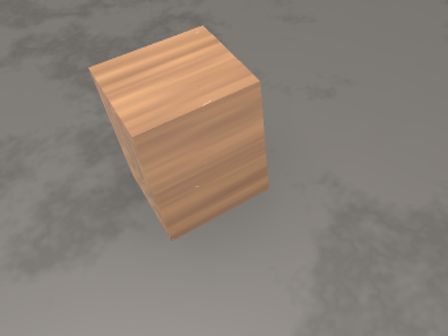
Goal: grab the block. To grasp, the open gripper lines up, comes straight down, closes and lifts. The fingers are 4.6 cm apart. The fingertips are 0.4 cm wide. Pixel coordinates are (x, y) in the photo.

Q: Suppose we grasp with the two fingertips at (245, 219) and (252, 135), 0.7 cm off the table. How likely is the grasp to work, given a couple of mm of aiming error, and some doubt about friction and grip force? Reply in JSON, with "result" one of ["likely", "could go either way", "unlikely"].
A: {"result": "unlikely"}
